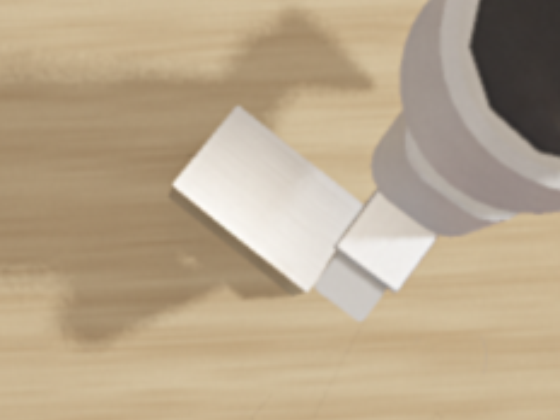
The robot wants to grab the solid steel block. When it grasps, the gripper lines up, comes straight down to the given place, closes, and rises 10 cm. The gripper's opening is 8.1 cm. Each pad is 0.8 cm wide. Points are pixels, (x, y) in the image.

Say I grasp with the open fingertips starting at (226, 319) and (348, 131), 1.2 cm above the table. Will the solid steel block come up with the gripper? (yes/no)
yes
